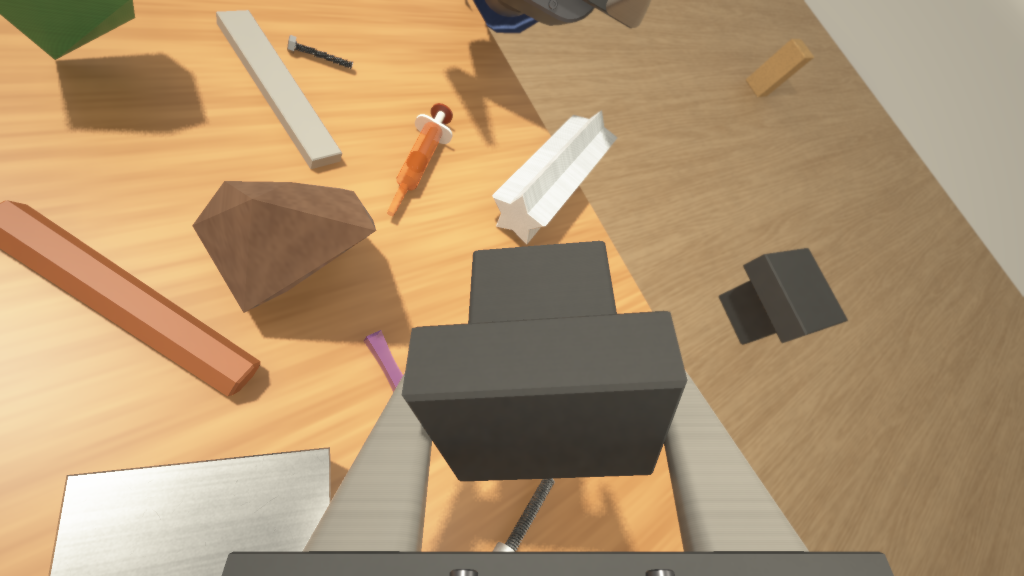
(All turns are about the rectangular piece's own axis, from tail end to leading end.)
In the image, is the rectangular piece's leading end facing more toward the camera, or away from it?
Away

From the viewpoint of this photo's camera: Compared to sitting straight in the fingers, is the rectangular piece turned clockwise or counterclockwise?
Counterclockwise
